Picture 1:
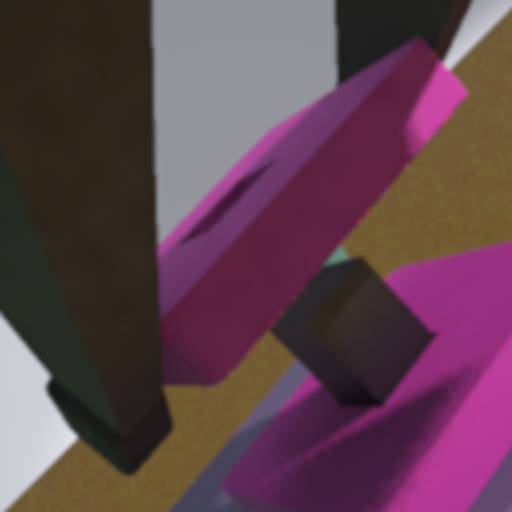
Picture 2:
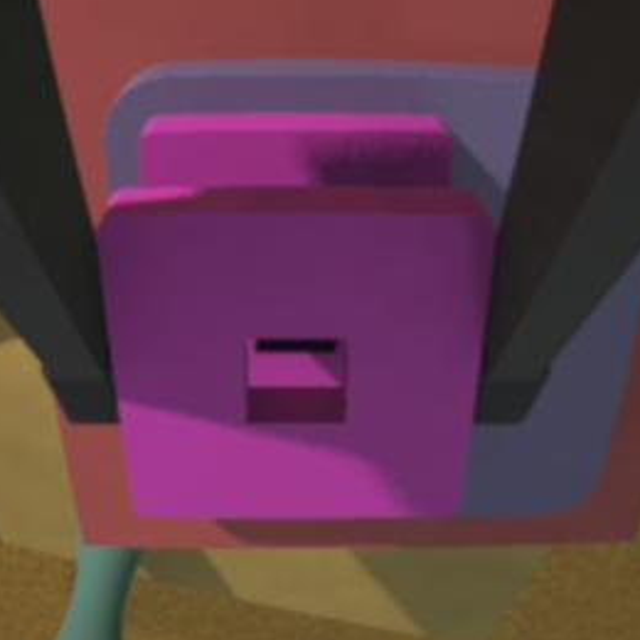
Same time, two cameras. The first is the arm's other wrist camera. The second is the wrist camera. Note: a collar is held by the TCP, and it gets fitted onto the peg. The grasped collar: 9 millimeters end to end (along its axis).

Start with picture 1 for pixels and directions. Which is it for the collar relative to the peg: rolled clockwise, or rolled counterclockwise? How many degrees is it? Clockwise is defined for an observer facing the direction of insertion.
0 deg

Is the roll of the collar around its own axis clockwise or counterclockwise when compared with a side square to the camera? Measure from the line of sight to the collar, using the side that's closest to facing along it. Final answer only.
counterclockwise

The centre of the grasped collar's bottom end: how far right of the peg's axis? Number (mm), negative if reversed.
0

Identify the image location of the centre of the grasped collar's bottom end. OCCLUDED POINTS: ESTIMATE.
[272, 252]

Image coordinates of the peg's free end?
[312, 293]

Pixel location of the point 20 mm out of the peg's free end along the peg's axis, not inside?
[209, 186]

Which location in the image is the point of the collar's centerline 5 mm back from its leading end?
[246, 225]

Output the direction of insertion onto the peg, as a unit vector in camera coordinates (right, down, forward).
[0.68, 0.70, 0.21]

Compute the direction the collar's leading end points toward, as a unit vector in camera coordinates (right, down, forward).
[0.68, 0.70, 0.21]

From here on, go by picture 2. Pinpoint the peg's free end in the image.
[295, 318]

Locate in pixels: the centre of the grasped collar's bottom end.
[296, 346]

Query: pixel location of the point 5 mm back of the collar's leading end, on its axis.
[296, 366]

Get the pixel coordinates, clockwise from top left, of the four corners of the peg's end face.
[253, 281], [338, 281], [336, 353], [255, 353]

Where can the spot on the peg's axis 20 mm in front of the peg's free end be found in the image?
[295, 396]

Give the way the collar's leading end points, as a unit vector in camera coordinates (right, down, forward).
[0.00, -0.58, 0.82]

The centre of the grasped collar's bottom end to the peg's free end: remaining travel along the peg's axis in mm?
8 mm

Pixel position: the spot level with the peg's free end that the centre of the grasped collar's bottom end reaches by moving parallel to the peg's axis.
[296, 318]

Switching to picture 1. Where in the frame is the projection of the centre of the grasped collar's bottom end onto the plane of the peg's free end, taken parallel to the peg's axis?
[312, 293]
